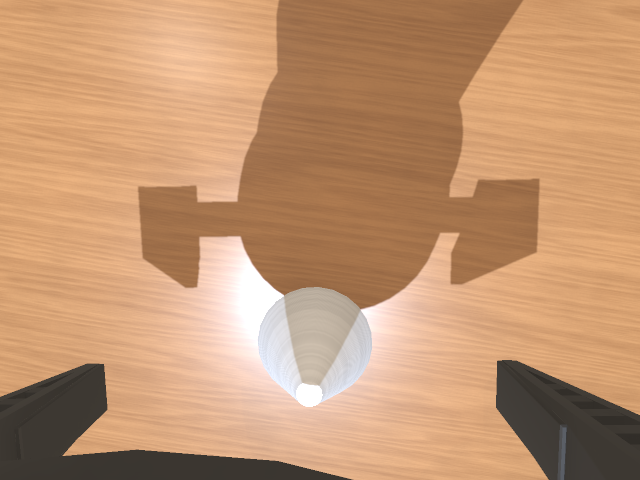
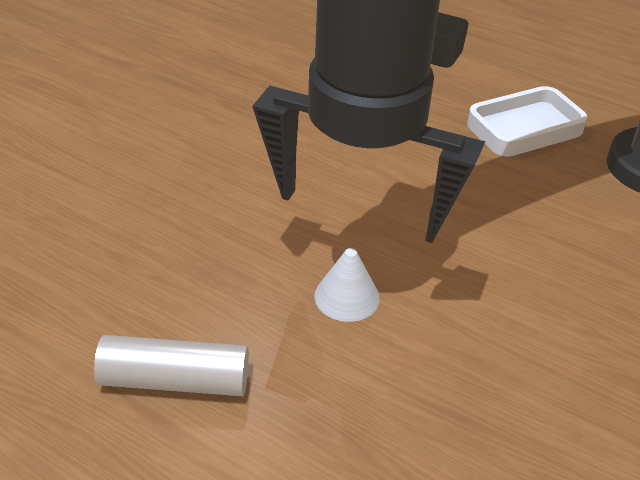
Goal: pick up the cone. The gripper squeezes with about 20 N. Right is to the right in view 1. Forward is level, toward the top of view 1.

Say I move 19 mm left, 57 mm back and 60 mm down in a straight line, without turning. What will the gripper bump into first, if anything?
Nothing
